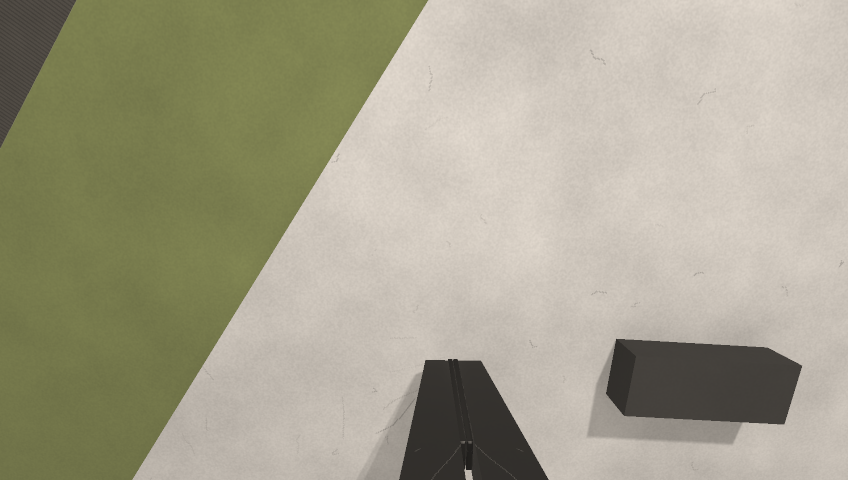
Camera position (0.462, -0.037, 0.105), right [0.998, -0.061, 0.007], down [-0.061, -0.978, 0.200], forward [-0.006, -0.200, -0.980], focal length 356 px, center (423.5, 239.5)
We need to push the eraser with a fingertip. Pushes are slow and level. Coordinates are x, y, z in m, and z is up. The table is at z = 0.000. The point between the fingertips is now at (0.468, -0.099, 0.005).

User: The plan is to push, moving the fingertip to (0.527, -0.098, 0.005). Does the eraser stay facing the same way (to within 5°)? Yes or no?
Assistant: No

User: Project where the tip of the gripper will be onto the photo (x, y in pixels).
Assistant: (642, 355)

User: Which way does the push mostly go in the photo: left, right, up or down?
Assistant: right
